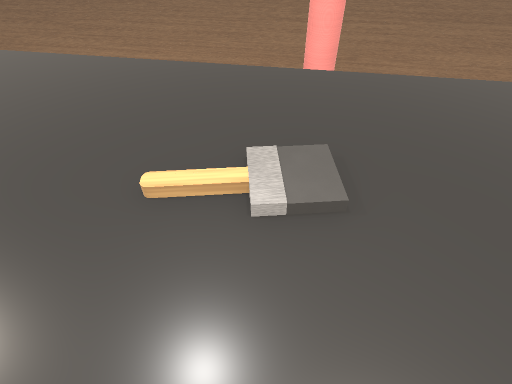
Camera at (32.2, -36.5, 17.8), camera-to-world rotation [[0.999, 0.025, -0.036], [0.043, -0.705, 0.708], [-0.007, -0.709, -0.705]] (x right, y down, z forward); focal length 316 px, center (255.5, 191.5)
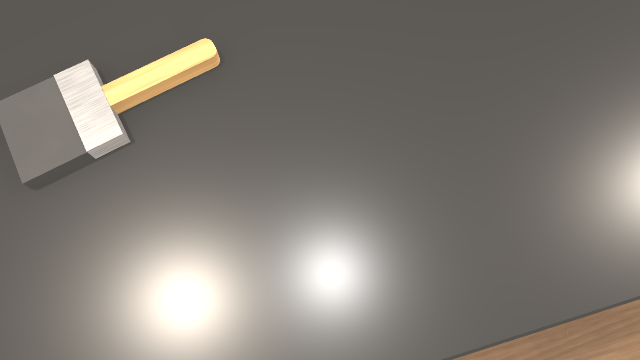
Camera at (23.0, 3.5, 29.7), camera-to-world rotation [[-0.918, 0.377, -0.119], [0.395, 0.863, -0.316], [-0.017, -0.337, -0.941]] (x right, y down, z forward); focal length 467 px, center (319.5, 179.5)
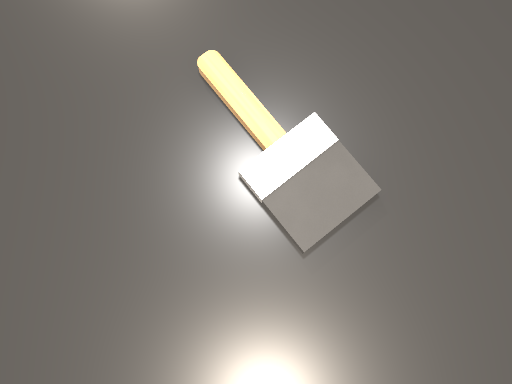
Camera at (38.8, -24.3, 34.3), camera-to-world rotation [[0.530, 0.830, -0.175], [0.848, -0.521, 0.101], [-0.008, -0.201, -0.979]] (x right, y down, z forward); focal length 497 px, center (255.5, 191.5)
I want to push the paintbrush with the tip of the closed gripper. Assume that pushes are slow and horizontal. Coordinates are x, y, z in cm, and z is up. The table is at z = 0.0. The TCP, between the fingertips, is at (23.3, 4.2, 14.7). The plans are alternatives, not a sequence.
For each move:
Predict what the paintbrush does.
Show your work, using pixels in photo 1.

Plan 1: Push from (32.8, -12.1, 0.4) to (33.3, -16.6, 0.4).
Center of mass: (263, 178)
Path: (275, 139) to (281, 172)
Looking along the push, its line passes 1.6 cm left of the center of mass.
Pushing on the left turns it clockwise.
Answer: It slides, and turns clockwise by about 15° (seen from above).

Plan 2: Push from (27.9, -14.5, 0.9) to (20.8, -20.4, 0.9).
Center of mass: (263, 178)
Path: (219, 150) to (114, 197)
Looking along the push, its line passes 4.9 cm right of the center of mass.
Pushing on the right turns it counterclockwise.
Answer: It slides, and turns counterclockwise by about 10° (seen from above).

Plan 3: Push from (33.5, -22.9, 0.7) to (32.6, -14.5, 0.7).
Center of mass: (263, 178)
Path: (286, 230) to (272, 153)
Looking along the push, its line passes 1.1 cm right of the center of mass.
Pushing on the right turns it counterclockwise.
Answer: It slides, and turns counterclockwise by about 45° (seen from above).

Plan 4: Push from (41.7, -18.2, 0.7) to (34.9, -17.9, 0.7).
Center of mass: (263, 178)
Path: (390, 185) to (301, 180)
Looking along the push, its line passes 0.1 cm left of the center of mass.
That leaves almost no lever to turn it.
Answer: It slides along with almost no turn.

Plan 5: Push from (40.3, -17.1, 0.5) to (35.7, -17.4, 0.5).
Center of mass: (263, 178)
Path: (368, 177) to (310, 178)
Looking along the push, its line passes 0.1 cm right of the center of mass.
That leaves almost no lever to turn it.
Answer: It slides along with almost no turn.

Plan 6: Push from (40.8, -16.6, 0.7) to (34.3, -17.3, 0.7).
Center of mass: (263, 178)
Path: (373, 171) to (293, 175)
Looking along the push, its line passes 0.1 cm right of the center of mass.
That leaves almost no lever to turn it.
Answer: It slides along with almost no turn.
